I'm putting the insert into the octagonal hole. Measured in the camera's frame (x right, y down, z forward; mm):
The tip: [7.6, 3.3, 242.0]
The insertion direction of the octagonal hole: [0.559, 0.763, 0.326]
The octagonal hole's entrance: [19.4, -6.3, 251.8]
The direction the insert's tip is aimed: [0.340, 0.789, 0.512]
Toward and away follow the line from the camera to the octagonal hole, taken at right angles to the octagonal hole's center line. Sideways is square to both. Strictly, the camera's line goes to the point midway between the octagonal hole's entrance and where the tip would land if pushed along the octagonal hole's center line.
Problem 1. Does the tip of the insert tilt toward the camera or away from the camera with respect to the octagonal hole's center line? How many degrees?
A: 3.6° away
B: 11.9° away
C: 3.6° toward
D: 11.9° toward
B
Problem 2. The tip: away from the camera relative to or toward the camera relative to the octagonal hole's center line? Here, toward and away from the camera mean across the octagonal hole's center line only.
Toward
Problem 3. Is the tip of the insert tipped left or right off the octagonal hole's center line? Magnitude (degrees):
Left, 11.7°
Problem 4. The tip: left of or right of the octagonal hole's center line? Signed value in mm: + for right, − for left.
-14.7
